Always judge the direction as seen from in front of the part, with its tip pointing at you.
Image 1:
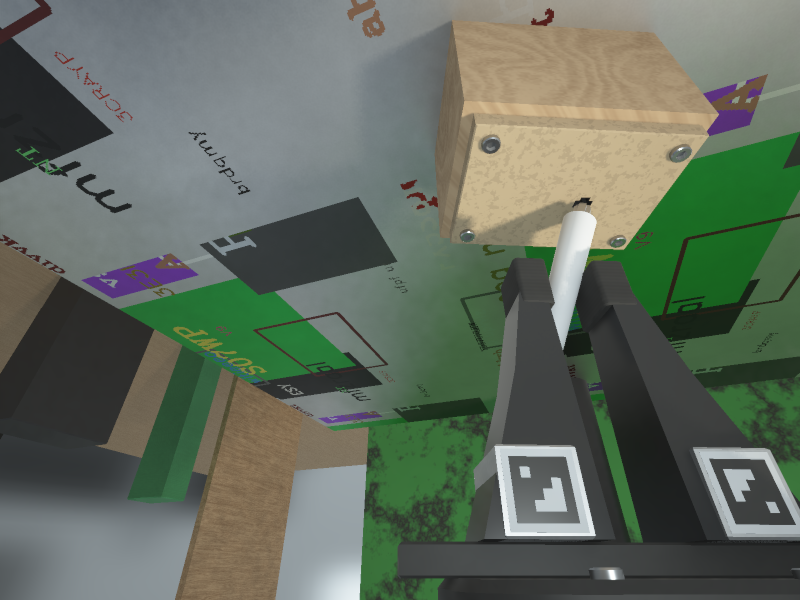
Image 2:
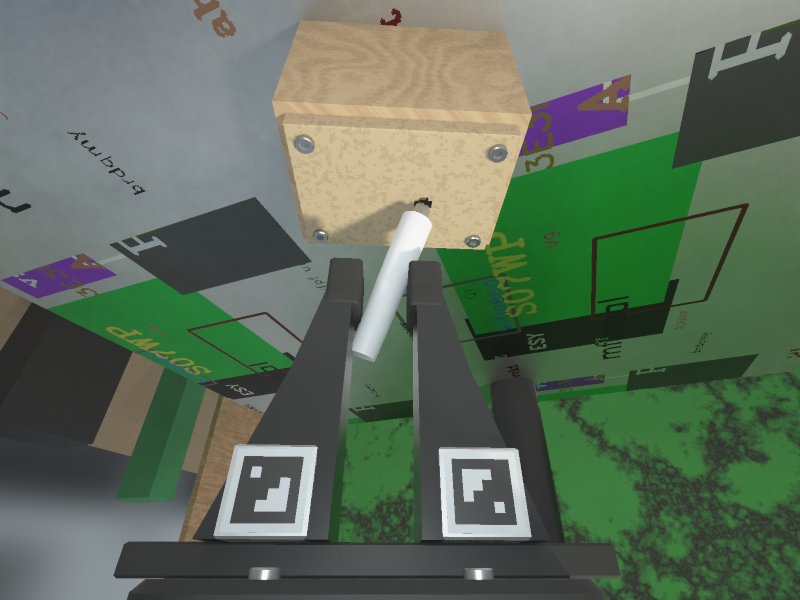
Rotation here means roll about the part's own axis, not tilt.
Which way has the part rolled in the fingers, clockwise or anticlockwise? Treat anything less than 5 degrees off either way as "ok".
clockwise
